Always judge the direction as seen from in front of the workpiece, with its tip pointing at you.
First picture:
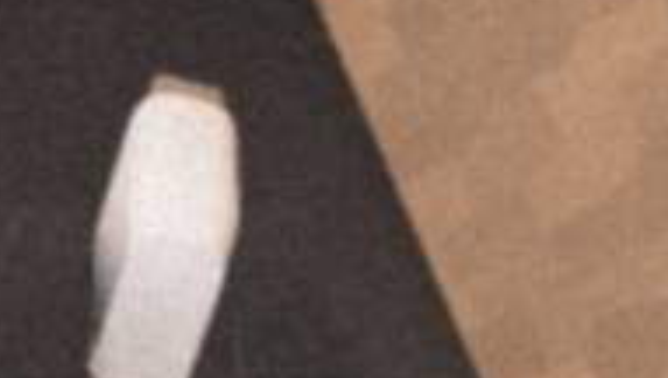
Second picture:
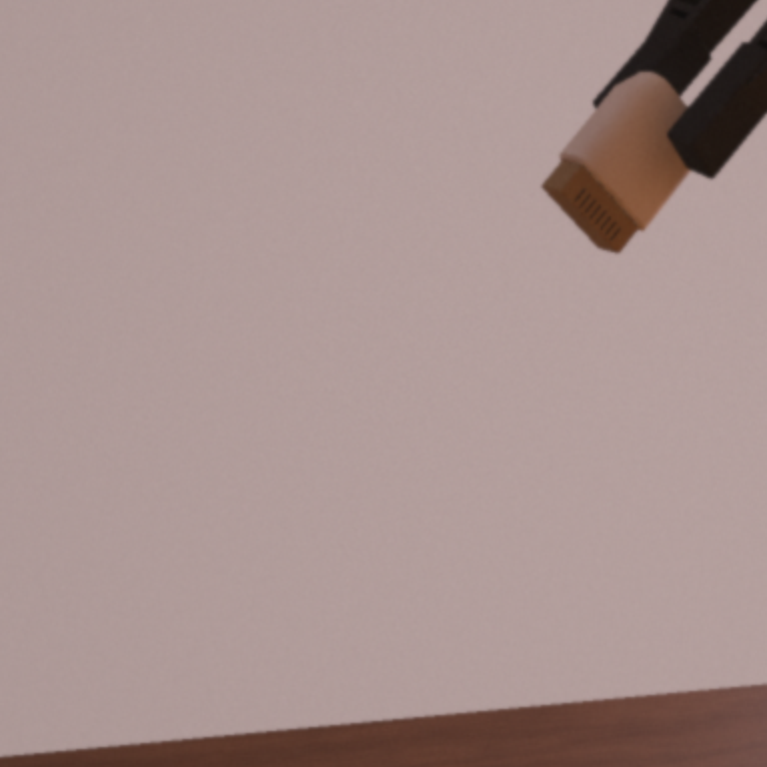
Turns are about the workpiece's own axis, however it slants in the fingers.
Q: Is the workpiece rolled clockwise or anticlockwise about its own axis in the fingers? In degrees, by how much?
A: 16° anticlockwise

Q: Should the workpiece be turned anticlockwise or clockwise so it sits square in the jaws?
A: Clockwise
